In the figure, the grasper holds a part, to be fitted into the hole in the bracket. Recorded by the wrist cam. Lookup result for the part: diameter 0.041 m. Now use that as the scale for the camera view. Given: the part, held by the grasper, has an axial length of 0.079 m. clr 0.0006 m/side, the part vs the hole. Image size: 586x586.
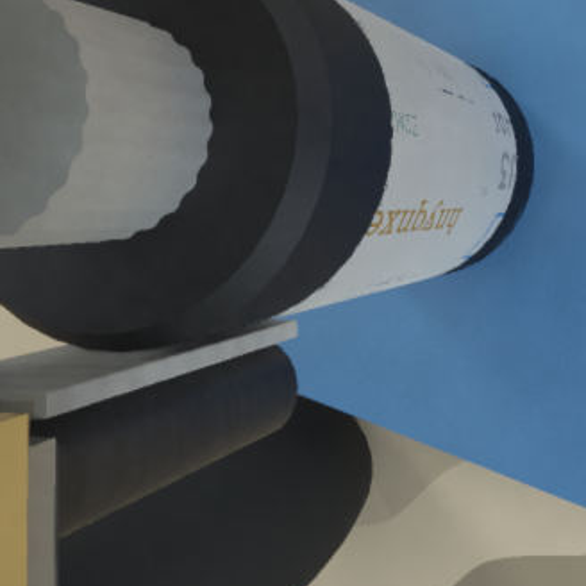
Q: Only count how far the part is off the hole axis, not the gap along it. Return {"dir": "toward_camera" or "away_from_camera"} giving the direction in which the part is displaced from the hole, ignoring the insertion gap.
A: {"dir": "toward_camera"}
